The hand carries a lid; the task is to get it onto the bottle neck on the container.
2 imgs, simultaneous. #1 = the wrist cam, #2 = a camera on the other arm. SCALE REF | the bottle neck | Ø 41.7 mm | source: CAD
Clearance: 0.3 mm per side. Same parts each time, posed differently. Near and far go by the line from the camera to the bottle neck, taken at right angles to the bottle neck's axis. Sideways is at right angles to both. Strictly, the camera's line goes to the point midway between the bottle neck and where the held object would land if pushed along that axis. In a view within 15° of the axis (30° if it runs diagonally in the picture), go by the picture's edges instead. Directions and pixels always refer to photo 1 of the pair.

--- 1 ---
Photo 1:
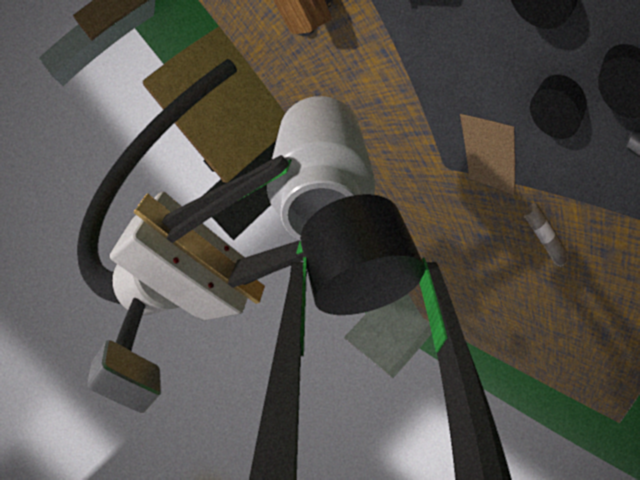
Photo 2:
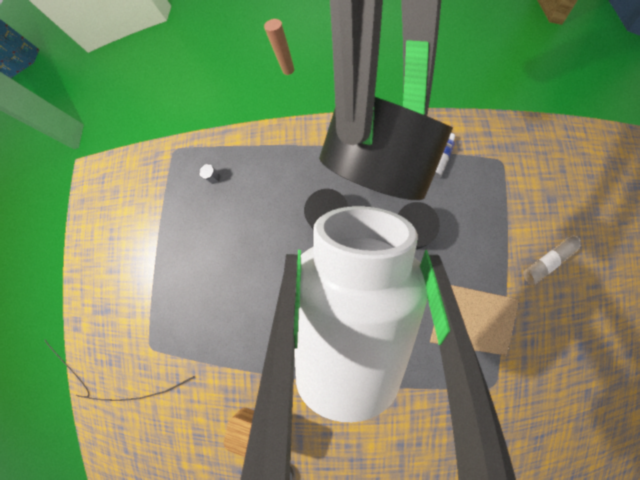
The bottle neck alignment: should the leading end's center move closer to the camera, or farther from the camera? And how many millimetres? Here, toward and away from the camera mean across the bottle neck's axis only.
Farther, 4 mm
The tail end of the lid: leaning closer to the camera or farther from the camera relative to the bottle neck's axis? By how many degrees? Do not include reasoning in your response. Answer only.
Farther, 12 degrees
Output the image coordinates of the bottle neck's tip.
(321, 216)
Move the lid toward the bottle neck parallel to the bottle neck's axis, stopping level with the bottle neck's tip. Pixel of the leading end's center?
(348, 207)

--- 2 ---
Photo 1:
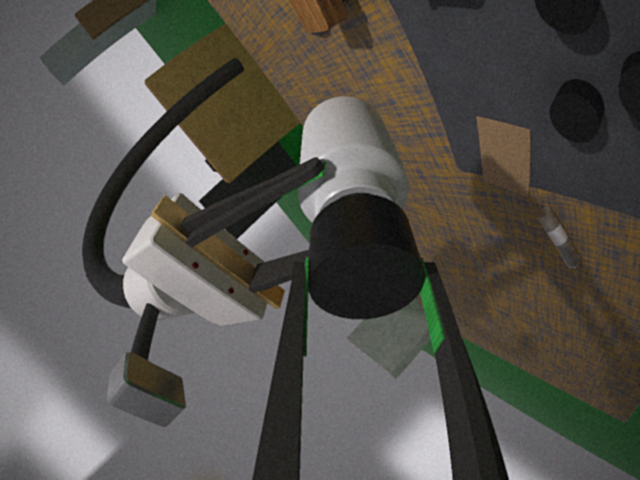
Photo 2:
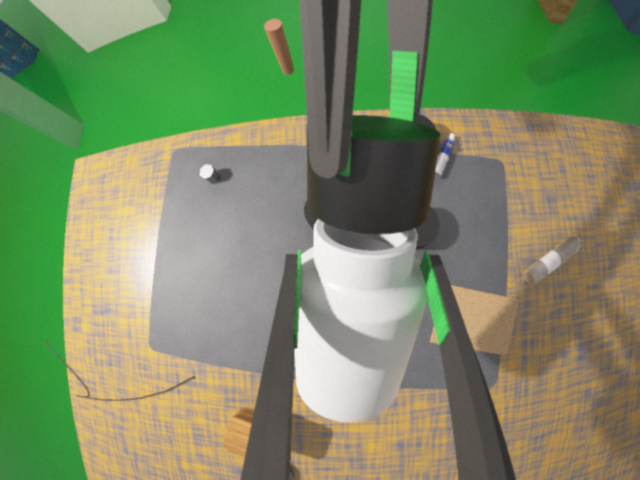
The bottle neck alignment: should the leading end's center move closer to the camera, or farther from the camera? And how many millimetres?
0 mm
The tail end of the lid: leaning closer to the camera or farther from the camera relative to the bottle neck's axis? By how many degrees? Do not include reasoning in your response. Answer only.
0 degrees
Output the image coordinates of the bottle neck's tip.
(358, 221)
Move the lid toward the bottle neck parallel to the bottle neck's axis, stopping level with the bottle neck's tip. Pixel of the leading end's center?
(358, 221)

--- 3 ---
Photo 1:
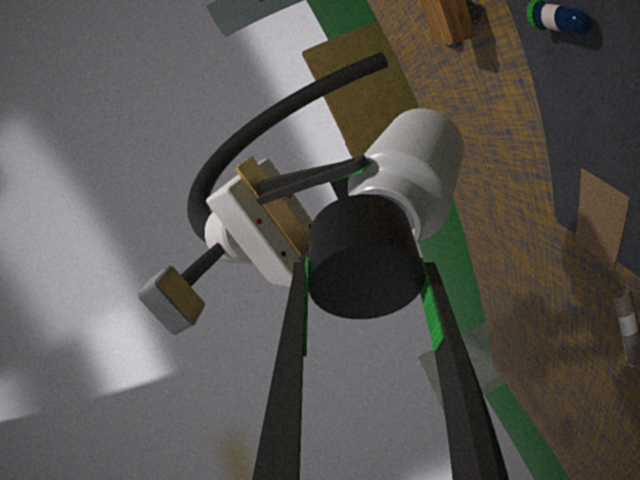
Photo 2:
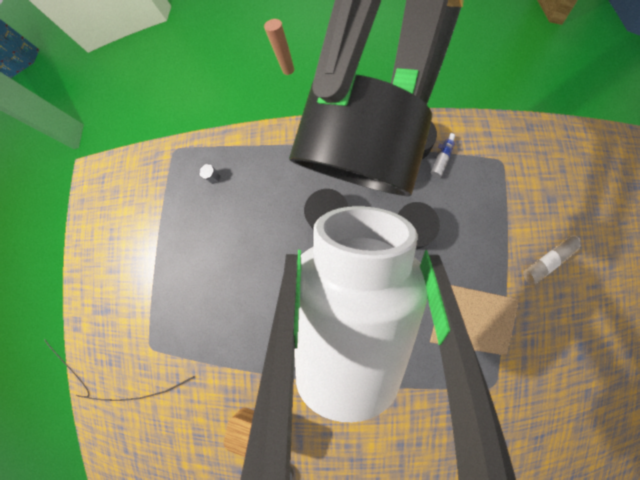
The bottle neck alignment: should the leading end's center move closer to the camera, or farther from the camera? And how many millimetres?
Farther, 4 mm
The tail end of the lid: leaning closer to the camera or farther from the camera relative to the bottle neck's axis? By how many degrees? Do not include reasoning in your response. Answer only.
Closer, 10 degrees
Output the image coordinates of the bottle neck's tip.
(383, 222)
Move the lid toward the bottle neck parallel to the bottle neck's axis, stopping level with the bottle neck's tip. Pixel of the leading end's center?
(375, 210)

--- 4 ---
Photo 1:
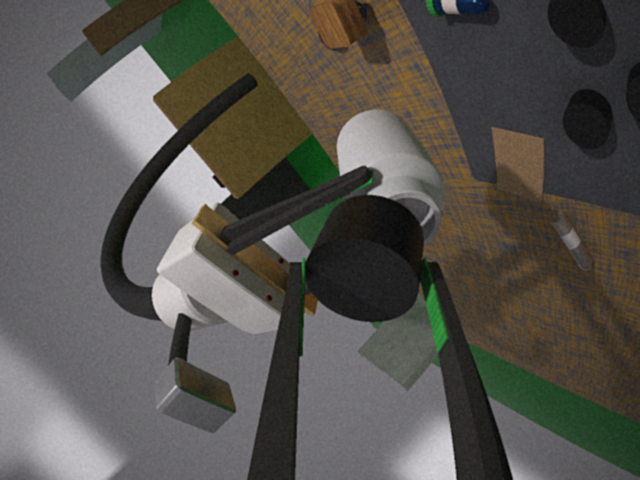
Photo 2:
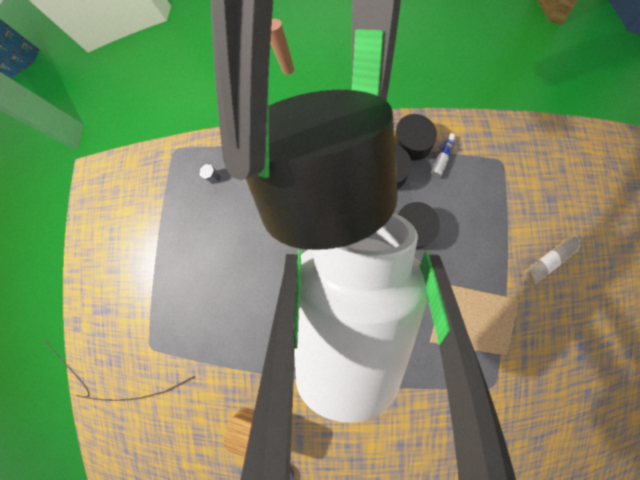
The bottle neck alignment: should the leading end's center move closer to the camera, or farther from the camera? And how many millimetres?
Farther, 11 mm
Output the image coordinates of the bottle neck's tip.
(404, 225)
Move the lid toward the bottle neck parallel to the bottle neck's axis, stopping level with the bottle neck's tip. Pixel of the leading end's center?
(369, 216)

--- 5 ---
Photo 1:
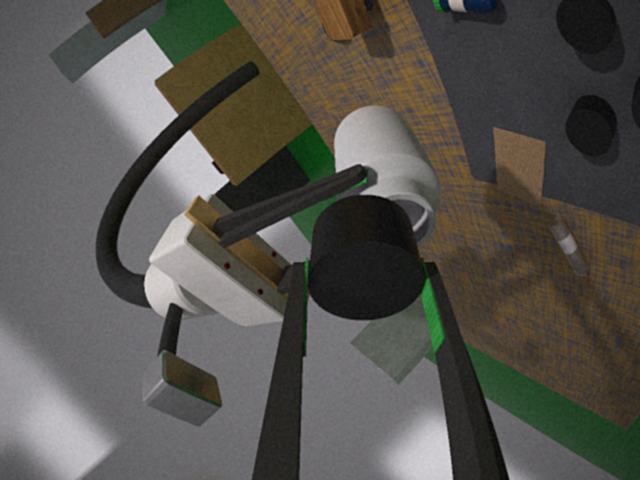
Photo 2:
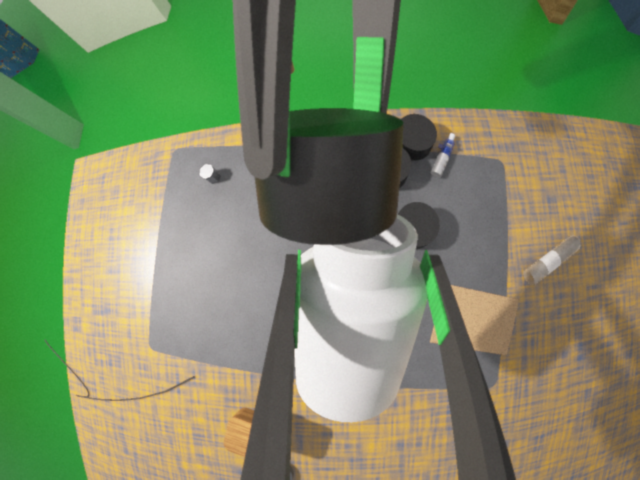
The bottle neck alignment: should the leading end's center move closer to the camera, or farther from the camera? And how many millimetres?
Farther, 10 mm
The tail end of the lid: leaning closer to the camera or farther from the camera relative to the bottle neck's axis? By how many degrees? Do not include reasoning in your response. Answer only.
Closer, 2 degrees
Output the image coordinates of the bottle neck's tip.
(397, 226)
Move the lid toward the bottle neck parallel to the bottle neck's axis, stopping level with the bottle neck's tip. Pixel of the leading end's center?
(360, 217)

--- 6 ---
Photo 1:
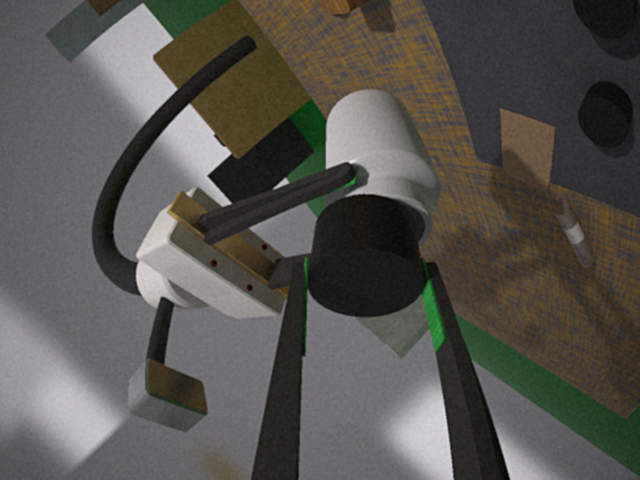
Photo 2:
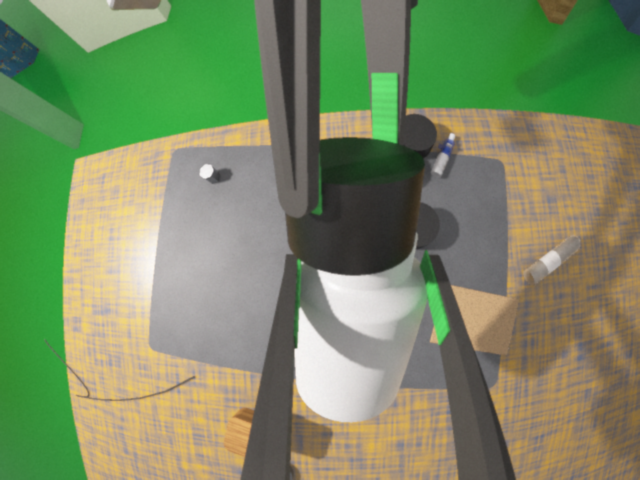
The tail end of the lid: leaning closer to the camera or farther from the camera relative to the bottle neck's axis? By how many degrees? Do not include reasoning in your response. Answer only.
Closer, 1 degree
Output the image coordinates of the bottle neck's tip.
(389, 231)
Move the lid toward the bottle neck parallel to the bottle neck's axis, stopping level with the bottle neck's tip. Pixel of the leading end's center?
(365, 230)
